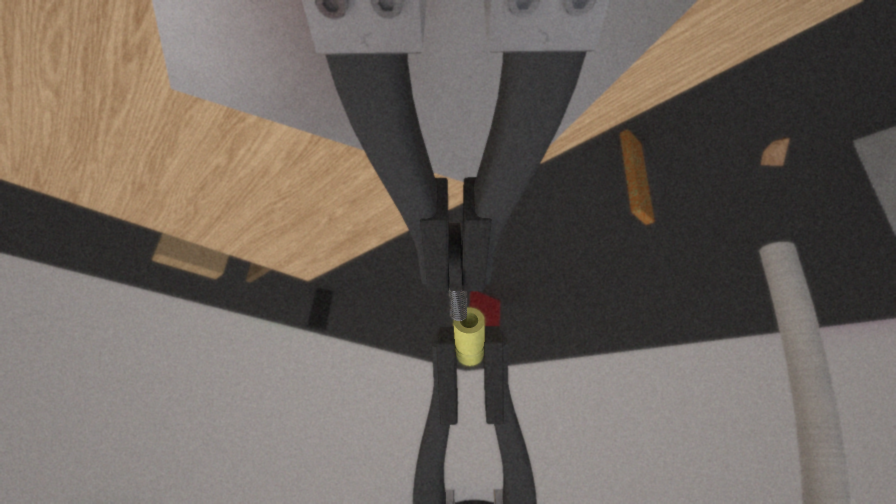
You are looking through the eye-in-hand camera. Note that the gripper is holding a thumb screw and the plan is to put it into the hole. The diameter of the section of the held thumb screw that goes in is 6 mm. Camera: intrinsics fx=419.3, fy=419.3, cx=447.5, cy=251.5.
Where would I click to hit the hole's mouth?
(468, 320)
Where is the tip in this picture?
(458, 315)
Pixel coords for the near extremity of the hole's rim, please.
(469, 327)
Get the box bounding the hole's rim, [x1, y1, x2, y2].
[459, 312, 478, 327]
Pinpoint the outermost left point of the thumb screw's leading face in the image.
(450, 315)
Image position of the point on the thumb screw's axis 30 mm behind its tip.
(455, 248)
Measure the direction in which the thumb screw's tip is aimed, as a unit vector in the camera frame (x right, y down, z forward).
[0.05, 0.78, 0.63]
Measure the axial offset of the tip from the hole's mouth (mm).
1.4 mm
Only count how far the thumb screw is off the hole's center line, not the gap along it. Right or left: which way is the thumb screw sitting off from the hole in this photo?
left
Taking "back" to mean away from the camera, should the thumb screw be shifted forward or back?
forward
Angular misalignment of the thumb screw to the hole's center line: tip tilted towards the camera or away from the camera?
towards
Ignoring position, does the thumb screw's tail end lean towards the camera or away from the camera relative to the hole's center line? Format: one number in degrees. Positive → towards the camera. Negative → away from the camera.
-7
